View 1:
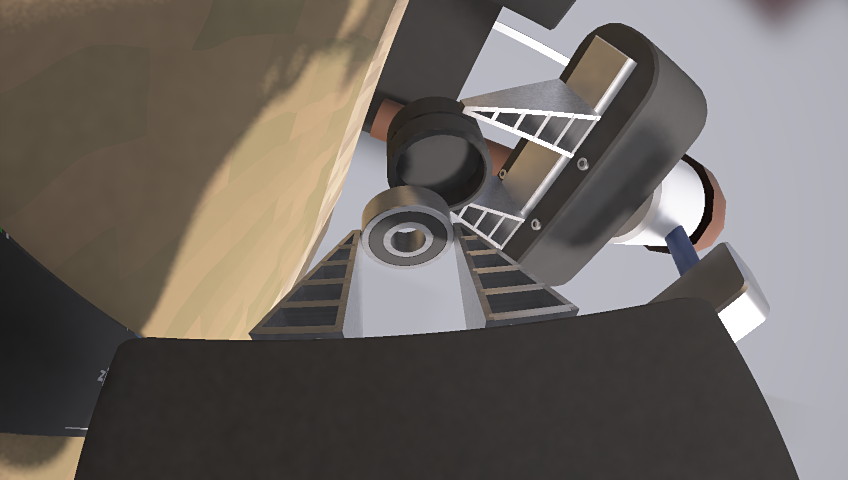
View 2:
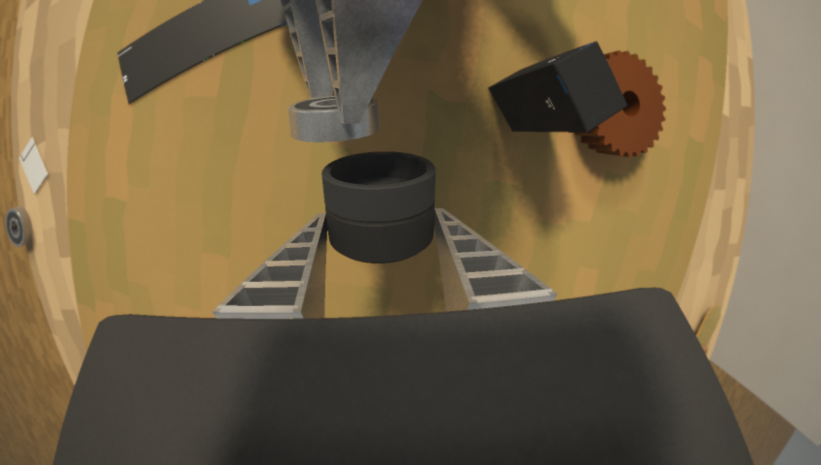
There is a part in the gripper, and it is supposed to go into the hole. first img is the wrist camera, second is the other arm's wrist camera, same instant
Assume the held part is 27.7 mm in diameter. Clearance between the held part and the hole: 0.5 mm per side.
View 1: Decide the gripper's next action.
Move the part 13 mm to the right and 8 mm toward the viewer. Then push it straight in.
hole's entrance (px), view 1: x=440, y=174
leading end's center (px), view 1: x=406, y=220
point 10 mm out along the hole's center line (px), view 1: x=444, y=194
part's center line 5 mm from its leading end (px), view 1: x=407, y=231
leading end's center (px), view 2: x=335, y=129
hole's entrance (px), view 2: x=378, y=166
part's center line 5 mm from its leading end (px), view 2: x=334, y=113
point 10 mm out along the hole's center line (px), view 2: x=377, y=134
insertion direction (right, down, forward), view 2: [0.00, 0.88, 0.47]
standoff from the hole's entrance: 10 mm
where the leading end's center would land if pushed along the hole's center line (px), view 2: x=337, y=161
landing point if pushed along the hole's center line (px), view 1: x=404, y=199
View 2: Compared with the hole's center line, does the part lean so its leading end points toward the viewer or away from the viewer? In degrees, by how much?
away, 2°
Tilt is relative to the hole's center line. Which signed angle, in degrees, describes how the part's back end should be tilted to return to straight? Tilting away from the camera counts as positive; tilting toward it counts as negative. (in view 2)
+2°
